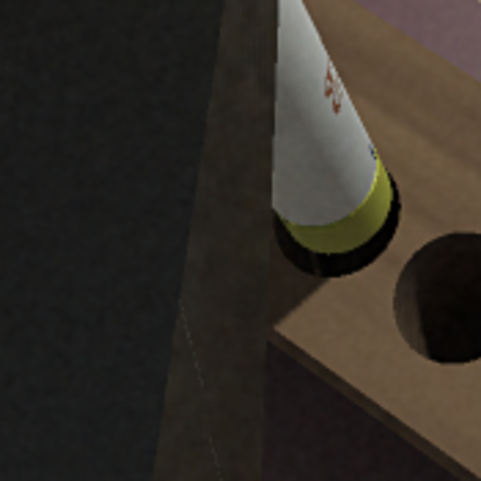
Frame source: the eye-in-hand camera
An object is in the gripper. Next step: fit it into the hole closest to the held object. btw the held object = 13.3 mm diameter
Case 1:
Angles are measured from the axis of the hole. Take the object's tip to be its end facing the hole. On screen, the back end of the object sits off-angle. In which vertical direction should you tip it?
Down
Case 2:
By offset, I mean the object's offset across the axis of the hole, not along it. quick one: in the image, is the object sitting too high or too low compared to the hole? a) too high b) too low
a
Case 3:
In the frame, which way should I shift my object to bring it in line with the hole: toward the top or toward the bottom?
bottom
